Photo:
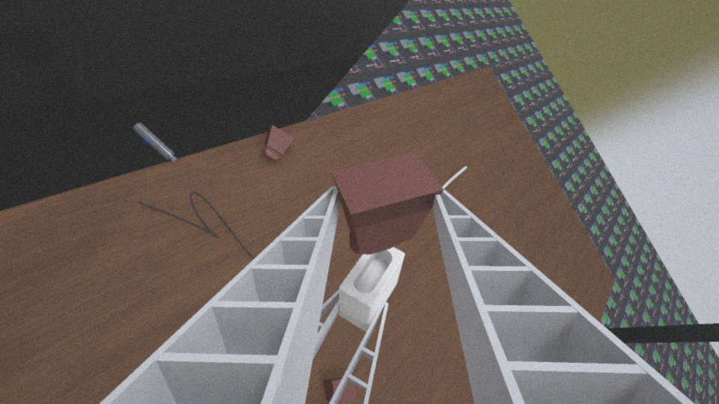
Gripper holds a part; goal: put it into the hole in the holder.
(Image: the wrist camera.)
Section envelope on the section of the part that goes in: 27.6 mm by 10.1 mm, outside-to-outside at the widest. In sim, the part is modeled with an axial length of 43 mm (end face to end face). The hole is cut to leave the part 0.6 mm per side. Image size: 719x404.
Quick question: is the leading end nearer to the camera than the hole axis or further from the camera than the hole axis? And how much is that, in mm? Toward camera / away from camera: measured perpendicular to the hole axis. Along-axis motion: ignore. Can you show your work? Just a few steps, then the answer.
Leading end at [378, 247], hole at [373, 269]
Gap along the axis ≈ 23.8 mm
Pushed straight in, it lands at [374, 273]
Its miss has a component of 3.4 px nearer to the camera
Scale that way ≈ 1.72 px/mm
Offset = 3.4 / 1.72 = 2.0 mm
=> 2.0 mm nearer

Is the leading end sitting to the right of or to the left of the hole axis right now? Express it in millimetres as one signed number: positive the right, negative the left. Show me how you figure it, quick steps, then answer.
Leading end at [378, 247], hole at [373, 269]
Gap along the axis ≈ 23.8 mm
Pushed straight in, it lands at [374, 273]
Its miss has a component of 1.4 px to the right
Scale that way ≈ 1.96 px/mm
Offset = 1.4 / 1.96 = 0.7 mm
=> 0.7

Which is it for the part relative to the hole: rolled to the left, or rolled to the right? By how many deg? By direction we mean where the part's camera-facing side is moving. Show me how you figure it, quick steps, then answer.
Across its leading end, its midline runs from [364, 251] to [392, 243]
Matched to the hole, that would run from [370, 258] to [385, 236]
So it's rolled about 38° to the left
=> 38° left

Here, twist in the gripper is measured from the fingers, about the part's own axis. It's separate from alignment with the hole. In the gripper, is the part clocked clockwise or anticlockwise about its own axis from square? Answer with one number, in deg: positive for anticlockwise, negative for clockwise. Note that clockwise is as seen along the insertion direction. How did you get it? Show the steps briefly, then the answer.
Across its leading end, its midline runs from [364, 251] to [392, 243]
Square in the fingers, that would run from [363, 246] to [393, 247]
So it's rolled about 23° anticlockwise
=> 23

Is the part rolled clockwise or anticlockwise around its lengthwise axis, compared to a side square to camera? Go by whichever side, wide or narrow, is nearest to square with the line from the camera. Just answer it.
anticlockwise
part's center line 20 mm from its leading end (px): [381, 219]
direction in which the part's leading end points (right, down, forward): [-0.03, 0.66, 0.75]
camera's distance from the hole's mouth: 18.1 cm
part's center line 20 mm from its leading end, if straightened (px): [382, 220]
